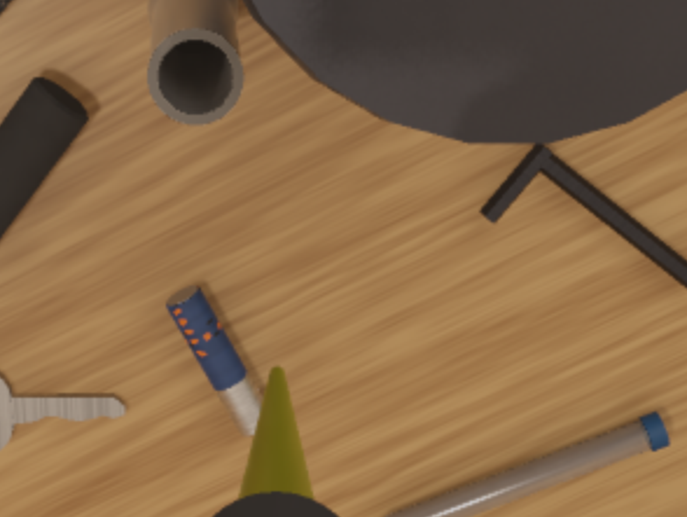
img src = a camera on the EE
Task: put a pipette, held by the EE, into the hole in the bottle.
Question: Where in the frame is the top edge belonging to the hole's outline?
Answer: (194, 39)

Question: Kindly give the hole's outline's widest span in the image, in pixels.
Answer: 76 px

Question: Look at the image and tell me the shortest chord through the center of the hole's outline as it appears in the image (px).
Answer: 74 px

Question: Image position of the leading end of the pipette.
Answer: (277, 373)

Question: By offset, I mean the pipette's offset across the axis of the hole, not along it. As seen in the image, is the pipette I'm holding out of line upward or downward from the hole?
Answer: downward

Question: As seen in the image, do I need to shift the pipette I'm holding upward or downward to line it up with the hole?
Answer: upward

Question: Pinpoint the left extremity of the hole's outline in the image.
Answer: (157, 78)

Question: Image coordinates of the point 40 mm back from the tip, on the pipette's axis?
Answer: (276, 502)

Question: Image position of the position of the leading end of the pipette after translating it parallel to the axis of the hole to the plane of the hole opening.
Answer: (250, 194)

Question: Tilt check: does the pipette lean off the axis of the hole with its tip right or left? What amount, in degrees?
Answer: Right, 4 degrees

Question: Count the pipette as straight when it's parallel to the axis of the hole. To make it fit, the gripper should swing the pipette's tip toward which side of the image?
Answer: Left

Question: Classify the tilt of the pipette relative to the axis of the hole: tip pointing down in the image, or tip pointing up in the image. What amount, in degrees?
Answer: Down, 4 degrees

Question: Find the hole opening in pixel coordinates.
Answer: (195, 77)
